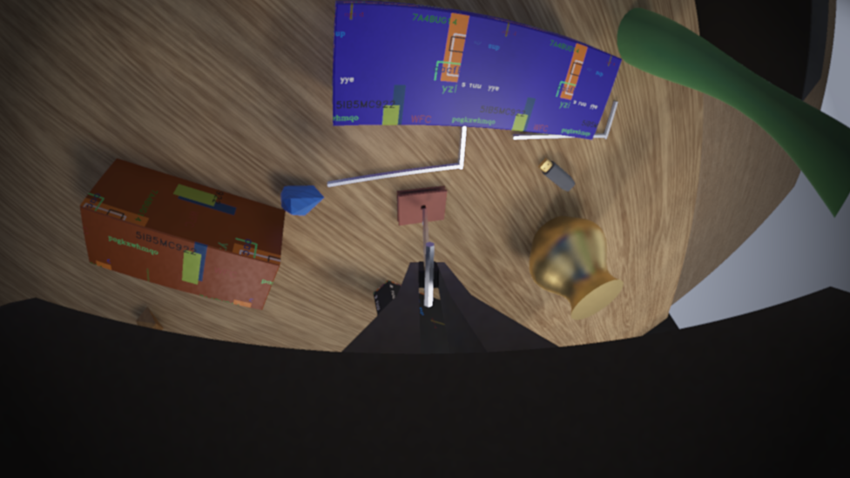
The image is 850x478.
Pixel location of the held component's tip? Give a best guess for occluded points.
(424, 210)

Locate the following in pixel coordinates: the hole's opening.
(423, 207)

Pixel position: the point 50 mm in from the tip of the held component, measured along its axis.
(426, 261)

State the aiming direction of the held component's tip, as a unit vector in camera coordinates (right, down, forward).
[0.00, -0.55, 0.83]

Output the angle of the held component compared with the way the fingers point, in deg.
25.2 degrees

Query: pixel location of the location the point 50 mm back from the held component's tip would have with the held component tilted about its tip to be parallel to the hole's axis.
(450, 275)

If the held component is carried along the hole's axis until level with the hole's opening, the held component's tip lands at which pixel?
(423, 206)

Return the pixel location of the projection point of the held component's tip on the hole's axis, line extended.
(425, 211)

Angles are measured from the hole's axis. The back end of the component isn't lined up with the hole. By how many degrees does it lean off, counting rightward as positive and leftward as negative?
-8.8°

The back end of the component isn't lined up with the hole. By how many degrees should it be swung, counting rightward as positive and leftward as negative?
+8.8°

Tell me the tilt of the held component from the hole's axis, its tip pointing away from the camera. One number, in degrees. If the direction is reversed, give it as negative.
15.7

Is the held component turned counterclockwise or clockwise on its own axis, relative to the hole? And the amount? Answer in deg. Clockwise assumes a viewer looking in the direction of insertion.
Can't tell exactly from this view: somewhere between 40.0 degrees clockwise and 16.0 degrees counterclockwise. A closer look or another angle would help.

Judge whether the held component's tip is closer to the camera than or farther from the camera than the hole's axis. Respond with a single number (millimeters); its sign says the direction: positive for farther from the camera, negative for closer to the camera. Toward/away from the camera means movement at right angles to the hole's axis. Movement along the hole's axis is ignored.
-0.9
